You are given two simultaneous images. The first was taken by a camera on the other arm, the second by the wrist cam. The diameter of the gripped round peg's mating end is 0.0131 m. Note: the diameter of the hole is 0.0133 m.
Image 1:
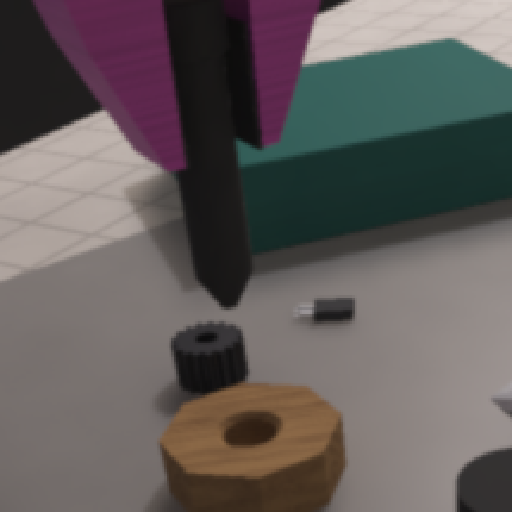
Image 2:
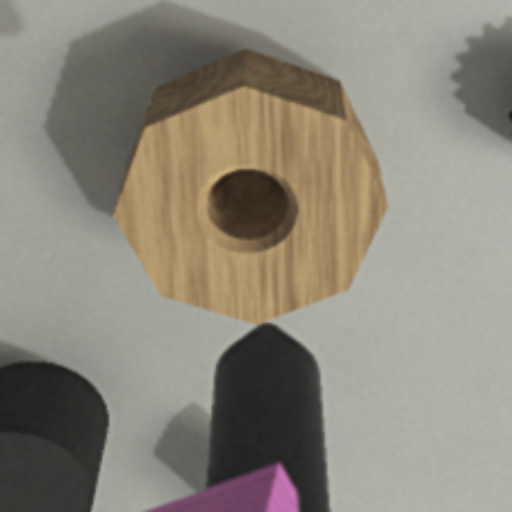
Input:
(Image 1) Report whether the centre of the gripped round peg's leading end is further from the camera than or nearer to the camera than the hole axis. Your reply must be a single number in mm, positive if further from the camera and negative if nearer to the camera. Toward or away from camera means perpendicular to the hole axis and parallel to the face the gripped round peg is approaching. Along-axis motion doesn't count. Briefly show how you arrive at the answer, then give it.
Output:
Image 1: tip at [229, 305], hole at [249, 428]
Image 2: tip at [267, 334], hole at [247, 209]
Let g be the gap along the axis, d the offset away from image 1's camera, and s the offset to the right in image 1
s ≈ 0.0 mm
In image 1 it looks 27.6 mm out along the axis: 0.86 g + 0.51 d = 27.6
In image 2 it looks 3.2 mm across the axis (right is positive): 1.0 d + 0.08 s = 3.2
Solving: g = 30.2 mm, d = 3.2 mm
Answer: 3.2
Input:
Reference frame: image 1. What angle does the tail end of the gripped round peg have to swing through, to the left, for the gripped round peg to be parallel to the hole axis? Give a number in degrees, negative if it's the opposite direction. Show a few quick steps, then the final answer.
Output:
Tip at [229, 305]
50 mm back along its center line: [191, 65]
If it were straight, that would be at [191, 65]
The difference has a component of 0.0 px to the left
At about 5.17 px/mm, that's 0.0 / 5.17 = 0.0 mm
Its tail end leans asin(0.0 / 50) = 0° that way
Answer: 0
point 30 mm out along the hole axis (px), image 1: [230, 312]
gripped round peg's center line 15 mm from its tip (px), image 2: [267, 420]
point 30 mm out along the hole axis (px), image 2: [242, 334]
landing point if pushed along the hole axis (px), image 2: [267, 209]
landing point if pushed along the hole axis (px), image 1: [248, 421]
